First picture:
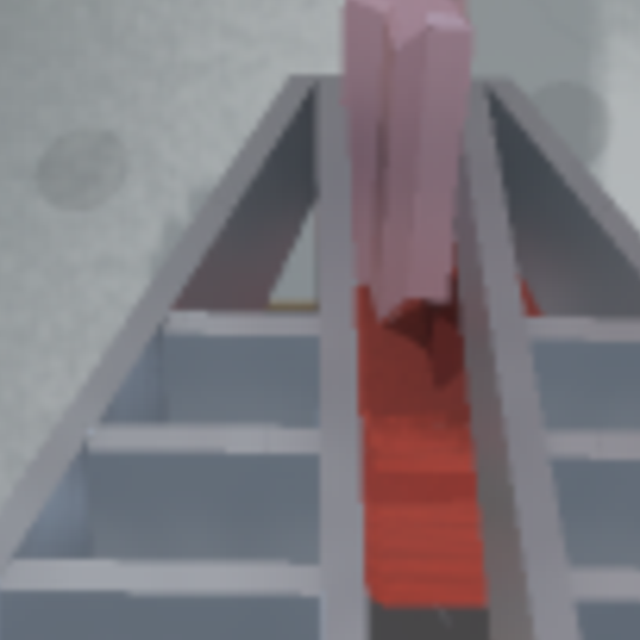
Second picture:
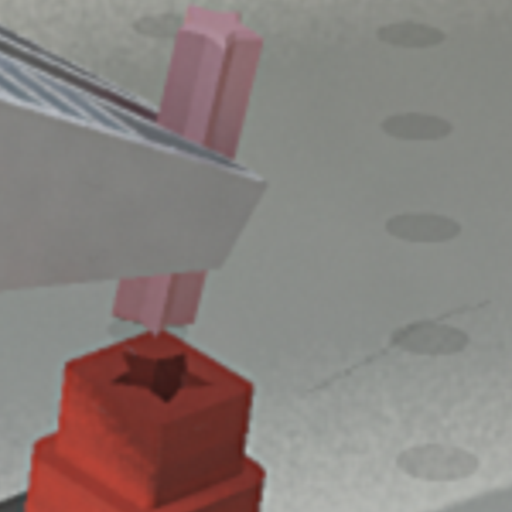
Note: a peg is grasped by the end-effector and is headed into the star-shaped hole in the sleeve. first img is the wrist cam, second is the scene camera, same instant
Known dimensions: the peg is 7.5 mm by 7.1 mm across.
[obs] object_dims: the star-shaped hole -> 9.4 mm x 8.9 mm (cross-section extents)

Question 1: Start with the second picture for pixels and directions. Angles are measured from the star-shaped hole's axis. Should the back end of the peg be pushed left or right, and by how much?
Left, 6°

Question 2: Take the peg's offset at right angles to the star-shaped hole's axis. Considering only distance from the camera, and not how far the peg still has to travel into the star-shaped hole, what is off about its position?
It is too far from the camera

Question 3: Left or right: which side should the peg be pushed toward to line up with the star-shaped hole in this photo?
right

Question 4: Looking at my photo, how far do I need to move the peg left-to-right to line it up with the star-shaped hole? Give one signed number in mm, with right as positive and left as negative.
+1.5 mm
